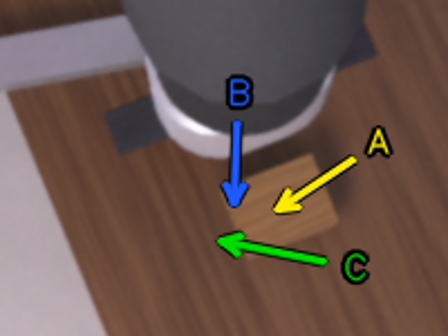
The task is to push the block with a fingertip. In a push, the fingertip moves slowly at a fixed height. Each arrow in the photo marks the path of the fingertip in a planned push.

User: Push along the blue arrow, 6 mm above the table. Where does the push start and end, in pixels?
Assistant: From (236, 123) to (234, 202)

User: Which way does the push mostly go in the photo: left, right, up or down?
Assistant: down

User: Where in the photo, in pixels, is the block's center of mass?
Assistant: (279, 207)

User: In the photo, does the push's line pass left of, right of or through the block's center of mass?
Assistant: Left of it

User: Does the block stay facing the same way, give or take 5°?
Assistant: No.
